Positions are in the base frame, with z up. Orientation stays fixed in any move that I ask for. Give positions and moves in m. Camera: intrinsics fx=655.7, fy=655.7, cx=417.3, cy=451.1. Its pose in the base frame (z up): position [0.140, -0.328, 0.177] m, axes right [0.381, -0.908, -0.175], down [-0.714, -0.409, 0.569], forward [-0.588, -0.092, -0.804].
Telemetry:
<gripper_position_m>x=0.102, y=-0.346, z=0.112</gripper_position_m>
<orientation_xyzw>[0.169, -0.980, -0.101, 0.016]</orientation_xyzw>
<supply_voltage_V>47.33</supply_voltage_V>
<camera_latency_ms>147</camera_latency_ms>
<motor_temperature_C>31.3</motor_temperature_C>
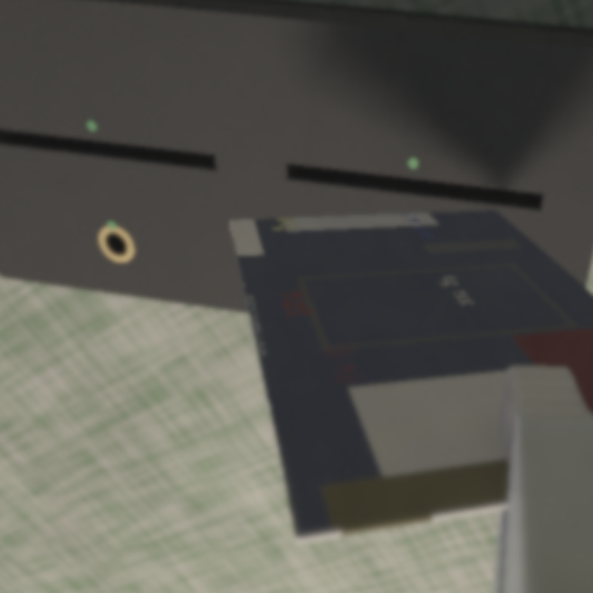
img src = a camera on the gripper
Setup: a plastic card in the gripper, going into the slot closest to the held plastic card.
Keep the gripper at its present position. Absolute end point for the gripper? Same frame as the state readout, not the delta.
x=0.102, y=-0.346, z=0.112
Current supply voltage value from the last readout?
47.33 V
